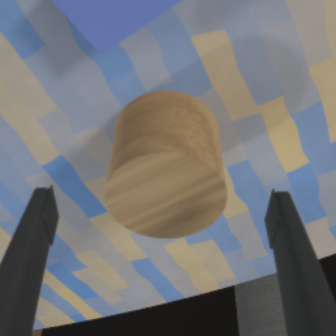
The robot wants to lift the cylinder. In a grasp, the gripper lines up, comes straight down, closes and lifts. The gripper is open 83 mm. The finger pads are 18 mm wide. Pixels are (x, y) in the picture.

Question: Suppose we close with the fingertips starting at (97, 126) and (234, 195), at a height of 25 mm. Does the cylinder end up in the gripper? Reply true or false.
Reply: true
